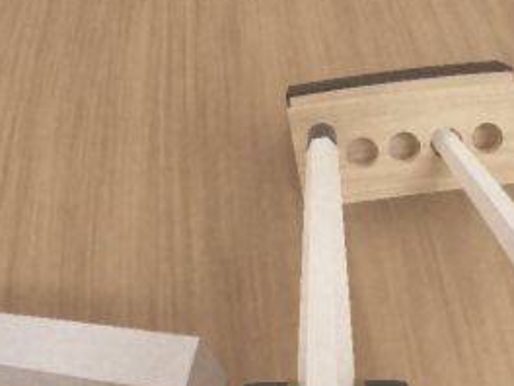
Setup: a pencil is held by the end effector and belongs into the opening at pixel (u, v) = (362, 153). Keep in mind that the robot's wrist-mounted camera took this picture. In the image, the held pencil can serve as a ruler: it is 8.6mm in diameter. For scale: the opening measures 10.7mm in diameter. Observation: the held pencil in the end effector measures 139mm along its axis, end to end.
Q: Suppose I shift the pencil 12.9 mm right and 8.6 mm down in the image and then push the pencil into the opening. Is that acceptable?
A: Not yet. Swing the pencil's back end 5° up in the image, pivoting on its leading end. Then make that move, and slide it straight in.

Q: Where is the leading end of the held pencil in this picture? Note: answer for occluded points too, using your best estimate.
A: (321,135)

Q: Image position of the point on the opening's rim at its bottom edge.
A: (362,168)

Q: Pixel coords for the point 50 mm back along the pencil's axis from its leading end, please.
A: (322,200)

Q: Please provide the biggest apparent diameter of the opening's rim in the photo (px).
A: 33 px

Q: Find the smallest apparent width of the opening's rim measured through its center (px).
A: 31 px

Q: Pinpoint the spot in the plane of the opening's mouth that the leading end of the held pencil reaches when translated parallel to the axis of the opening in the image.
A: (321,127)

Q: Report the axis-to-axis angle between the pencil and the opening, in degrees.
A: 5°
